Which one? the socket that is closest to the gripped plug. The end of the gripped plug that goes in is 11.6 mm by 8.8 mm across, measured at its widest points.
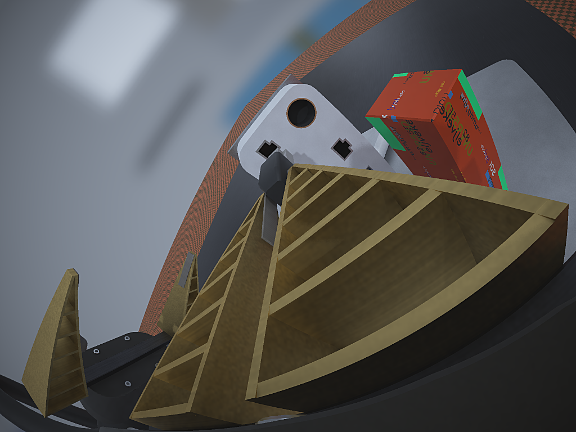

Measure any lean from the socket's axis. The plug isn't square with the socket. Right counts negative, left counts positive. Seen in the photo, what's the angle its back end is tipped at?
12°
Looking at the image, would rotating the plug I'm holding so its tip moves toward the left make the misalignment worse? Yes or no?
No
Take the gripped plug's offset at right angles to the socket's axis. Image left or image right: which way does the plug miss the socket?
Image right
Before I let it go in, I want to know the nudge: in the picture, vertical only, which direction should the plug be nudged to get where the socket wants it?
Down
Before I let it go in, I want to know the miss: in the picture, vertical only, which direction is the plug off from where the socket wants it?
Up
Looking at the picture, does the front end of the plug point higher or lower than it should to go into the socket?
higher
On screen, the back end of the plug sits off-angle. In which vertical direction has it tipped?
Down
